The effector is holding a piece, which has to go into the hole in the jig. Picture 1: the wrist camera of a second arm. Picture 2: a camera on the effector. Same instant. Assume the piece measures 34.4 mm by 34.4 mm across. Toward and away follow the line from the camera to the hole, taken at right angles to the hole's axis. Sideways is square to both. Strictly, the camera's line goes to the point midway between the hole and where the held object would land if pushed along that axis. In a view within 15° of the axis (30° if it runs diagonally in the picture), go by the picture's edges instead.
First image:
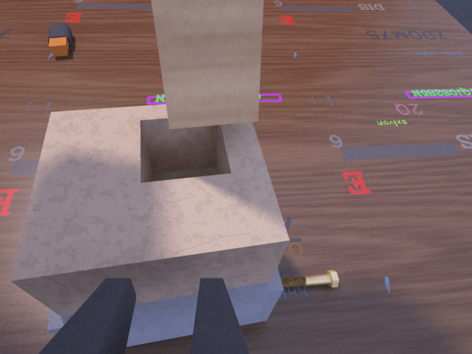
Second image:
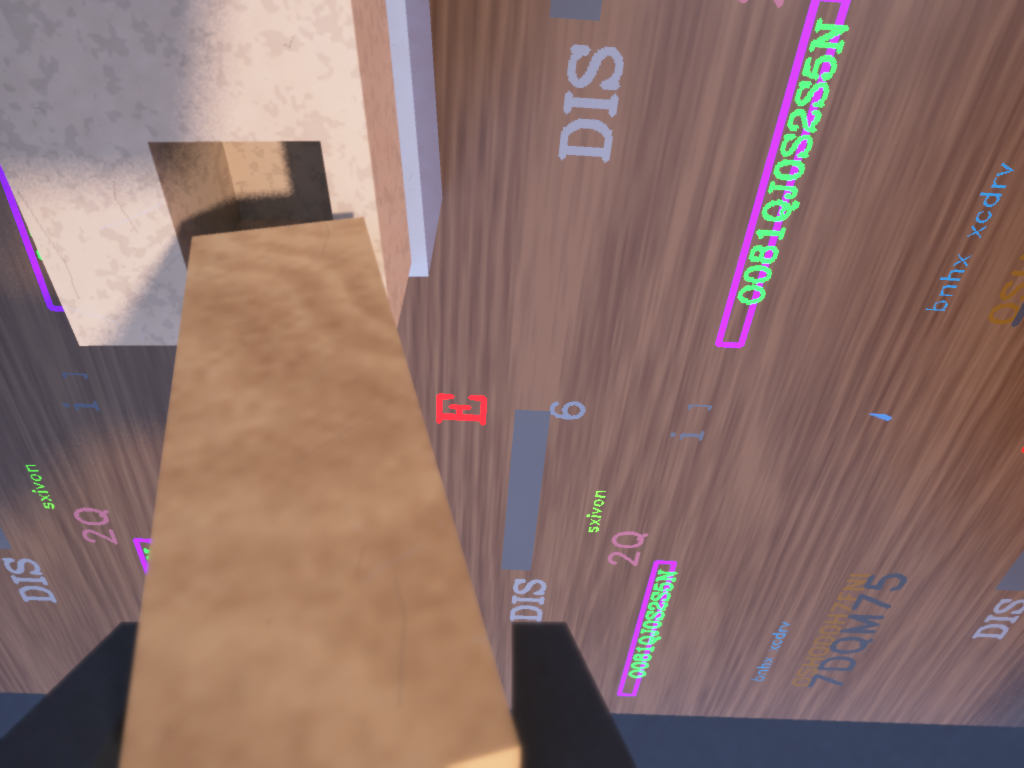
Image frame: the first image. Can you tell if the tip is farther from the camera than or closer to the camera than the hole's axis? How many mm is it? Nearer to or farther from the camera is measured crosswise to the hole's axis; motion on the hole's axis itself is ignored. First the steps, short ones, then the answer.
The first image: tip at (209, 106), hole at (183, 145)
The second image: tip at (294, 298), hole at (252, 221)
Let g be the gap along the axis, d the offset away from the first image's camera, and s the offset to the right in the first image
s ≈ 12.0 mm
In the first image it looks 15.6 mm out along the axis: 0.69 g + 0.73 d - 0.05 s = 15.6
In the second image it looks 9.6 mm out along the axis: 0.52 g - 0.48 d + 0.71 s = 9.6
Solving: g = 12.0 mm, d = 10.8 mm
=> farther, 10.8 mm
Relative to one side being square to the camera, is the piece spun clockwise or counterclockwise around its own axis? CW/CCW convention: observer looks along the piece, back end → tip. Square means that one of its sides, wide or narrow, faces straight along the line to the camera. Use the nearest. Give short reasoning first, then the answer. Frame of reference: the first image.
Across its tip, its midline runs from (168, 109) to (248, 103)
Square to the camera, that would run from (168, 108) to (249, 105)
So it's rolled about 6° counterclockwise
=> counterclockwise
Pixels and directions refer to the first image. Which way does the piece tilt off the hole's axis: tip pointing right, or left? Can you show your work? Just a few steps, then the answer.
Tip at (209, 106)
30 mm back along its center line: (205, 31)
If it were straight, that would be at (209, 40)
The difference has a component of 2.9 px left
At about 2.76 px/mm, that's 2.9 / 2.76 = 1.1 mm
Its back end leans asin(1.1 / 30) = 2° that way, so its tip points right
=> right
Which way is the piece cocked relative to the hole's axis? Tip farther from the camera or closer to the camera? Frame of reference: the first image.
closer
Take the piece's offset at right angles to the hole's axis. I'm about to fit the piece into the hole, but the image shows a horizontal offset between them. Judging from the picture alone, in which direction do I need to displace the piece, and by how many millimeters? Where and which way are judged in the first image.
Left, 12.0 mm.
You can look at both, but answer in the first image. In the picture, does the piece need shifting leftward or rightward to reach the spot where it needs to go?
It needs shifting leftward.
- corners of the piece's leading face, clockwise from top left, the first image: (167, 94), (240, 88), (258, 121), (169, 129)
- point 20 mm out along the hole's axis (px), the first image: (179, 109)
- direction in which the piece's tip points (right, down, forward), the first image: [0.00, 0.80, 0.60]
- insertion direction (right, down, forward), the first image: [-0.07, 0.61, 0.79]
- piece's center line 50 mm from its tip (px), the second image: (308, 443)
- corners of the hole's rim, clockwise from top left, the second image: (147, 142), (320, 140), (345, 291), (193, 291)
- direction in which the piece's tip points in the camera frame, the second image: [-0.27, -0.58, 0.77]
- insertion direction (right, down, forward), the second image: [0.00, -0.61, 0.79]
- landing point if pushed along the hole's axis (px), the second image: (306, 271)
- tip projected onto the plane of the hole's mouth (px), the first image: (209, 127)
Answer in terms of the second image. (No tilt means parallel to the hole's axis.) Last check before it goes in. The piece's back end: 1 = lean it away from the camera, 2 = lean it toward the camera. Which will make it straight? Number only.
1
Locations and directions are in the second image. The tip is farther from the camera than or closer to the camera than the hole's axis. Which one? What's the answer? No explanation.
farther
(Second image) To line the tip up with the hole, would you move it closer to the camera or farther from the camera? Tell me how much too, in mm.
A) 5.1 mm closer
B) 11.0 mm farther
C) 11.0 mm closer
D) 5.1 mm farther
A
